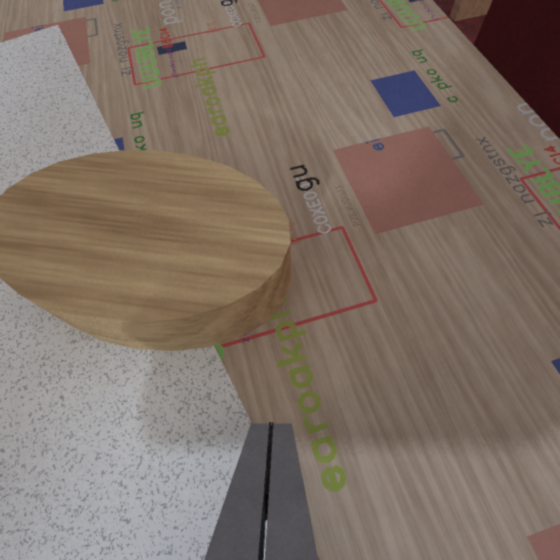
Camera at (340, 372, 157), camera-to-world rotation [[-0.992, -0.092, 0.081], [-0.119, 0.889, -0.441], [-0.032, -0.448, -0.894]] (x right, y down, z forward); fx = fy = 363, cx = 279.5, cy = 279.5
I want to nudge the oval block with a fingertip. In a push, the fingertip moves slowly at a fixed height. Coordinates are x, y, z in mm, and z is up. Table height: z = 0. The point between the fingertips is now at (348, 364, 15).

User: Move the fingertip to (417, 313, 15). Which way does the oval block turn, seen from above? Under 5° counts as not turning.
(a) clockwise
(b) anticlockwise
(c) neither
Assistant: a

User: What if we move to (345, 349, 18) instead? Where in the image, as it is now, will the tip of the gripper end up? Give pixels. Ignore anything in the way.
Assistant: (286, 388)
